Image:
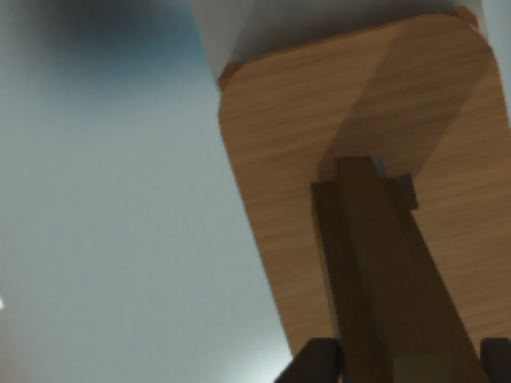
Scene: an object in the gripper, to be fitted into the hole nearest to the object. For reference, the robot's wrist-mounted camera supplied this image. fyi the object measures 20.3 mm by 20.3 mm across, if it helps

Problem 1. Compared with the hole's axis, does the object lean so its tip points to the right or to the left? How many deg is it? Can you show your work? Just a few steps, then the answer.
Tip at [353, 196]
50 mm back along its center line: [383, 291]
If it were straight, that would be at [360, 285]
The difference has a component of 22.4 px to the right
At about 5.35 px/mm, that's 22.4 / 5.35 = 4.2 mm
Its rear end leans asin(4.2 / 50) = 5° that way, so its tip points to the left
=> Left, 5°

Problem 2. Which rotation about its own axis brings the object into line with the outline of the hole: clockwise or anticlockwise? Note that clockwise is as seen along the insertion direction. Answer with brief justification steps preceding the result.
Across its tip, its midline runs from [310, 199] to [395, 194]
Matched to the hole, that would run from [312, 208] to [394, 185]
So it's rolled about 13° clockwise
=> Anticlockwise

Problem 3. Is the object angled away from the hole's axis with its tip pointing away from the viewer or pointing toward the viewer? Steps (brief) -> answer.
Tip at [353, 196]
50 mm back along its center line: [383, 291]
If it were straight, that would be at [360, 285]
The difference has a component of 8.8 px away from the viewer
At about 4.84 px/mm, that's 8.8 / 4.84 = 1.8 mm
Its rear end leans asin(1.8 / 50) = 2° that way, so its tip points toward the viewer
=> Toward

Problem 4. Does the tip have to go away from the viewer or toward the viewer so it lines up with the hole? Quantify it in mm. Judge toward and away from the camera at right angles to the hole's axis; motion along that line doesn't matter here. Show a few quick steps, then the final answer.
Tip at [353, 196], hole at [372, 201]
Gap along the axis ≈ 2.3 mm
Pushed straight in, it lands at [353, 193]
Its miss has a component of 9.5 px toward the viewer
Scale that way ≈ 3.89 px/mm
Offset = 9.5 / 3.89 = 2.4 mm
=> Away, 2.4 mm
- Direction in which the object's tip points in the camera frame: [-0.17, -0.37, 0.91]
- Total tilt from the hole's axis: 5°
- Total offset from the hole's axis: 5.0 mm
